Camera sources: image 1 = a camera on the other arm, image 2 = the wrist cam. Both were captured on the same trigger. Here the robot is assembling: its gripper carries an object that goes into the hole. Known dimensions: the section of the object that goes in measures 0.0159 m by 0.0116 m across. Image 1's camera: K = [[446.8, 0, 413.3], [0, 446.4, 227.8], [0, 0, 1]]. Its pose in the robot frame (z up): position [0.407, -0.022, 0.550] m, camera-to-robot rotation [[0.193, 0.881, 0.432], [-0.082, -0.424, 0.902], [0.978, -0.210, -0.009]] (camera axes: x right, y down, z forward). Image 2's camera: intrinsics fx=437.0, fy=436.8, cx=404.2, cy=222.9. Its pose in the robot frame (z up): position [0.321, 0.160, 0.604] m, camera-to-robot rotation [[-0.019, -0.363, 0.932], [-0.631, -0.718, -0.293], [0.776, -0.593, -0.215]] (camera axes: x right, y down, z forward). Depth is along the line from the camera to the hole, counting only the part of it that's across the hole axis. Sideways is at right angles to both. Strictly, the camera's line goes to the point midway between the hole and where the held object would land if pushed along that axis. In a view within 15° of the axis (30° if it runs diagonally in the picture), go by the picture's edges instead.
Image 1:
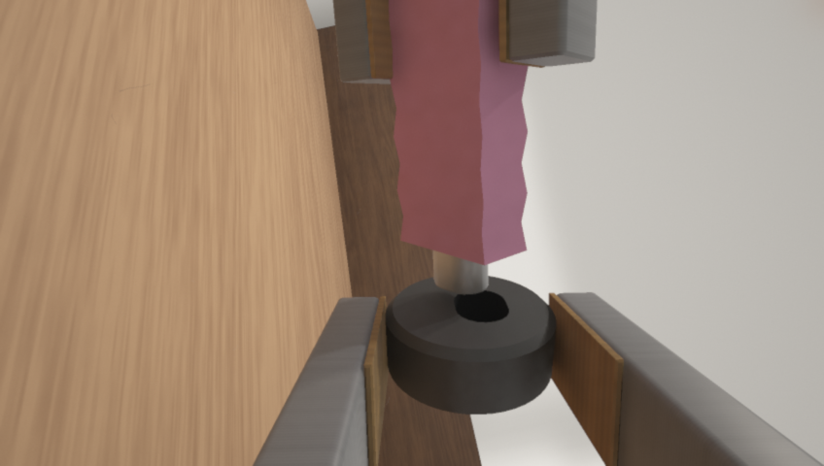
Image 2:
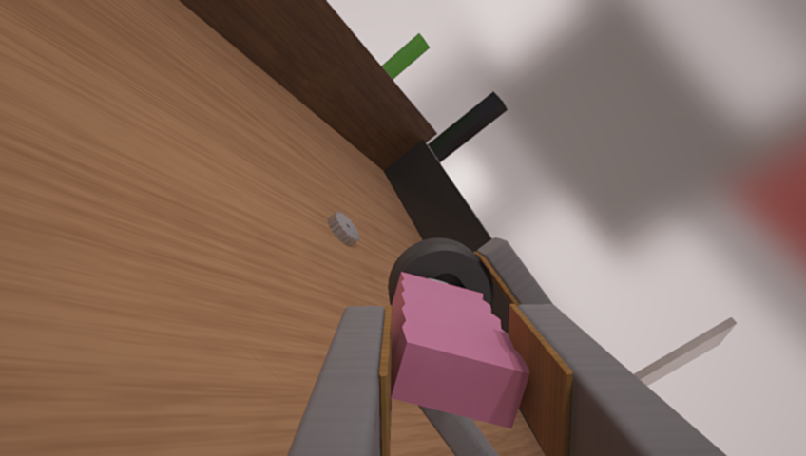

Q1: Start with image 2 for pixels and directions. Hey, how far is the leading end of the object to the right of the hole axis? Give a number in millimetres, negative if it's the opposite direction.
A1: -5.5
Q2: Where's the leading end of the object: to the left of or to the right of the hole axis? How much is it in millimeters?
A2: 5.5 mm left
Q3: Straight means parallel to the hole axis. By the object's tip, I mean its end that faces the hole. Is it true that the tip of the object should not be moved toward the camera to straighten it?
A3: No
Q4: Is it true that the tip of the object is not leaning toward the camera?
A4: Yes
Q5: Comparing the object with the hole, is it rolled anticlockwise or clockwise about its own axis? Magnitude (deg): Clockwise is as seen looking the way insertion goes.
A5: 38 degrees anticlockwise
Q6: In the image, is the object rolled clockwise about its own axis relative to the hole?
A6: No
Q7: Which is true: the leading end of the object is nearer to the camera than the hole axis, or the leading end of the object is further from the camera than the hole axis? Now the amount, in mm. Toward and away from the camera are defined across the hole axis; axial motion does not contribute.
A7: 4.2 mm nearer
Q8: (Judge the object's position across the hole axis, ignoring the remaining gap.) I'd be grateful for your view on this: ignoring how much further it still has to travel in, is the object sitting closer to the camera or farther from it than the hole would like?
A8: closer
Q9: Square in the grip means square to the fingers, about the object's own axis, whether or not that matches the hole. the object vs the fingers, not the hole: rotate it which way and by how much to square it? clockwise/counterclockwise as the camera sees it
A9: counterclockwise, 16°
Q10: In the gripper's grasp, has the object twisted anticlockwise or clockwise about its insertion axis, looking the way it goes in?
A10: Clockwise
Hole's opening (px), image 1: (480, 304)
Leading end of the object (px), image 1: (460, 284)
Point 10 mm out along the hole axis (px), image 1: (481, 270)
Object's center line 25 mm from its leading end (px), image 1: (458, 193)
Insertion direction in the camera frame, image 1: [0.02, 0.95, 0.31]
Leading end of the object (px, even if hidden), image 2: (434, 293)
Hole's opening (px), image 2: (448, 293)
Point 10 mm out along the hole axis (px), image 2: (453, 301)
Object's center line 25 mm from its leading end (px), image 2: (439, 313)
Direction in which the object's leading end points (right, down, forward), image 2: [-0.01, -0.12, 0.99]
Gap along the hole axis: 3.7 mm
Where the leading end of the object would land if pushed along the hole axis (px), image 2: (432, 290)
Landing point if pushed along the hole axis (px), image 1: (460, 296)
